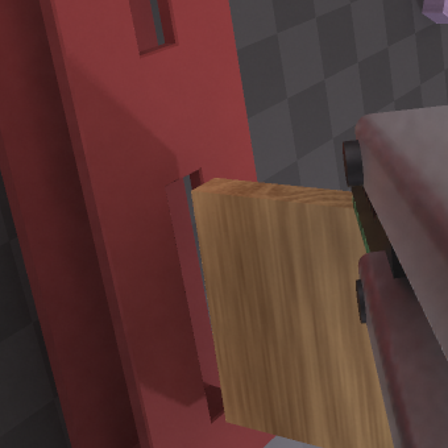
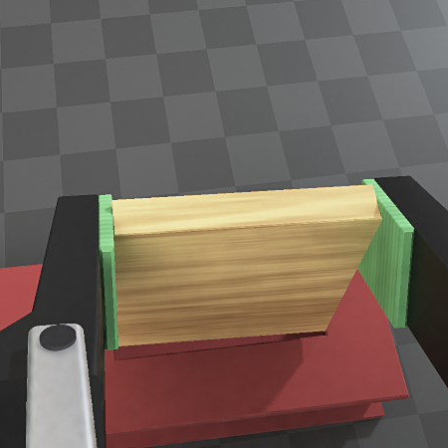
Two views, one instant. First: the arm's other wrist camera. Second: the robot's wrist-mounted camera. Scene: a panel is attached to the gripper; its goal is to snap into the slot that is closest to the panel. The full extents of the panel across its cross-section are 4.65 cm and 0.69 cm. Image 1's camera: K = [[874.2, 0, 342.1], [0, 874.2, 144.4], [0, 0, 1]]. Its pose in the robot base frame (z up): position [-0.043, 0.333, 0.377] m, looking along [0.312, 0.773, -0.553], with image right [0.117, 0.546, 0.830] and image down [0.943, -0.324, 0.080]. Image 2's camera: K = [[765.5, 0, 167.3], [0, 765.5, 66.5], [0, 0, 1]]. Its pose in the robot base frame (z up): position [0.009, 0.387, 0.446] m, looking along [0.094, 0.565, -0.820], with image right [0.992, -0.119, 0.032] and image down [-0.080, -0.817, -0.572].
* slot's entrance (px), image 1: (206, 298)
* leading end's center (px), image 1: (219, 302)
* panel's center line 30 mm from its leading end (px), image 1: (363, 329)
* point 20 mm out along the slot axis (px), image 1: (291, 319)
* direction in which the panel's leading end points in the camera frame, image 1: [-0.87, -0.06, 0.48]
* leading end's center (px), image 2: (221, 323)
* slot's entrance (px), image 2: (219, 327)
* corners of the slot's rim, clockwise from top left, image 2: (112, 320), (317, 297), (326, 334), (115, 359)
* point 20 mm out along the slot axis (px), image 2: (227, 299)
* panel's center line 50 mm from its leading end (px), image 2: (245, 215)
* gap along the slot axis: 3.5 mm
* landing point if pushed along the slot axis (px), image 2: (219, 328)
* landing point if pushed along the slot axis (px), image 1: (205, 299)
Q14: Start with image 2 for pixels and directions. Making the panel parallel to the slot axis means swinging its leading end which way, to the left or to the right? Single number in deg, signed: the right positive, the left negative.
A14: -1
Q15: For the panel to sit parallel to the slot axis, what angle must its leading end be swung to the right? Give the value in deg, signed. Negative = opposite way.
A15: -1
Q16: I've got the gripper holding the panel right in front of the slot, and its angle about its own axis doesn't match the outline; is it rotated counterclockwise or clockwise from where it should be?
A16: It's rotated 2° clockwise from where it should be.
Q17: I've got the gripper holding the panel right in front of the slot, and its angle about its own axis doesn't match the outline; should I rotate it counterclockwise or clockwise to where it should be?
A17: Rotate it 2° counterclockwise.
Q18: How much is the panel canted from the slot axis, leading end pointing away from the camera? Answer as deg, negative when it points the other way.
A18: -5
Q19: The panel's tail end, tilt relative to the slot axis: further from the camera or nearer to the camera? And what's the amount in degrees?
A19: further, 5°
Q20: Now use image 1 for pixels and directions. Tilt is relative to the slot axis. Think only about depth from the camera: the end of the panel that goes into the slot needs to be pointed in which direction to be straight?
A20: Away from the camera
